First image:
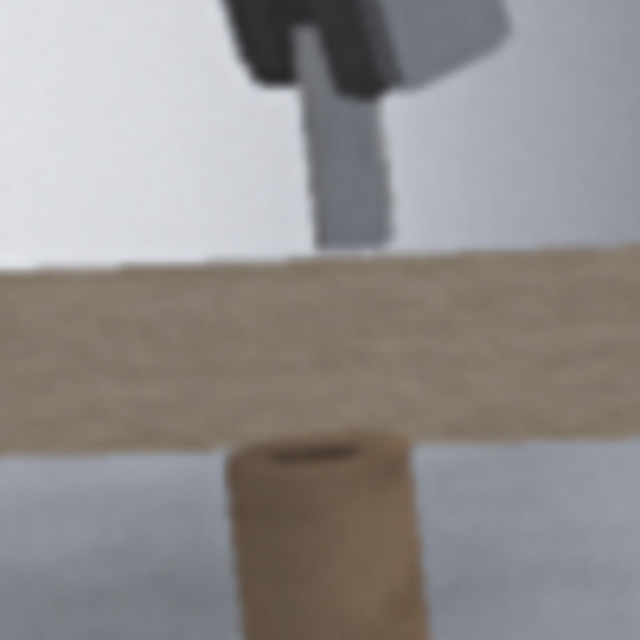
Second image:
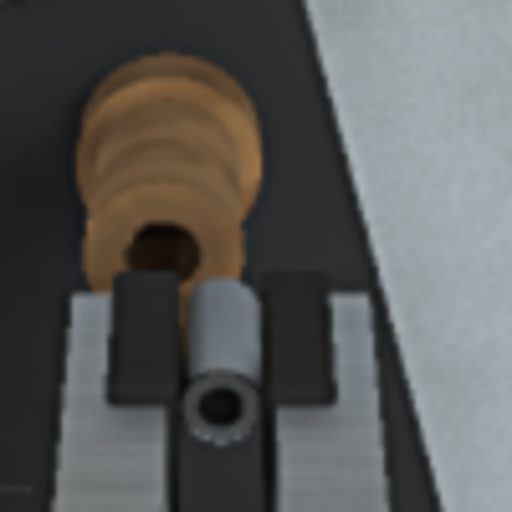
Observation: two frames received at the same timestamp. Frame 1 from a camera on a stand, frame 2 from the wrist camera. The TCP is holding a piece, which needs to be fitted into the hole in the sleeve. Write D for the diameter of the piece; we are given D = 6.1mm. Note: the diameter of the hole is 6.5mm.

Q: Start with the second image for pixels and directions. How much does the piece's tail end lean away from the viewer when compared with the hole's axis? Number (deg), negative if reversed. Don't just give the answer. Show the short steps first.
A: If it were straight, the piece would be seen about 24° from end-on
It's seen about 24° from end-on
Its tail end leans 24 - 24 = 0°
=> 0

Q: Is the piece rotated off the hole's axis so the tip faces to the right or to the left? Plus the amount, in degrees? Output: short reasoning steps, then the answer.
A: Tip at [221, 312]
10 mm back along its center line: [221, 366]
If it were straight, that would be at [221, 366]
The difference has a component of 0.0 px to the right
At about 13.01 px/mm, that's 0.0 / 13.01 = 0.0 mm
Its tail end leans asin(0.0 / 10) = 0° that way
=> 0°

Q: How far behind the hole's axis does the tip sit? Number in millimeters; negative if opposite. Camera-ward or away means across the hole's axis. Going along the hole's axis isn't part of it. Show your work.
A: The second image: tip at [221, 312], hole at [163, 257]
The first image: tip at [355, 244], hole at [316, 452]
Let g be the gap along the axis, d the offset away from the second image's camera, and s the offset to the right in the second image
s ≈ 5.0 mm
In the second image it looks 4.1 mm out along the axis: 0.39 g + 0.92 d - 0.03 s = 4.1
In the first image it looks 14.9 mm out along the axis: 0.98 g - 0.11 d - 0.18 s = 14.9
Solving: g = 15.9 mm, d = -2.1 mm
=> -2.1
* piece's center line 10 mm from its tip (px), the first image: [341, 110]
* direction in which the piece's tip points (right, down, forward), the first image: [0.08, 0.98, 0.20]
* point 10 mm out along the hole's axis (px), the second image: [160, 304]
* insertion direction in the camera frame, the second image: [0.00, -0.45, 0.89]
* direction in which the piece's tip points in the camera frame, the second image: [0.00, -0.45, 0.89]
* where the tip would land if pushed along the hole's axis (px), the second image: [221, 236]
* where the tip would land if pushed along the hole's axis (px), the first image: [377, 455]
